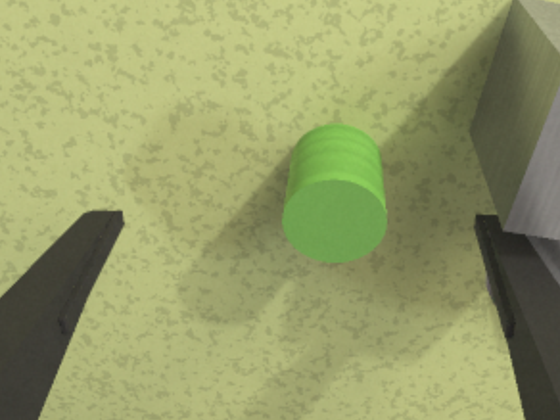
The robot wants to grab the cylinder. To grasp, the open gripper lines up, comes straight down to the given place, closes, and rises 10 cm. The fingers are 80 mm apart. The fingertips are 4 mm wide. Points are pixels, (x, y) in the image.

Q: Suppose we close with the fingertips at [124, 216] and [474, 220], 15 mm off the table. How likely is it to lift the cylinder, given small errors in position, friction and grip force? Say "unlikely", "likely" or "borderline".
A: borderline
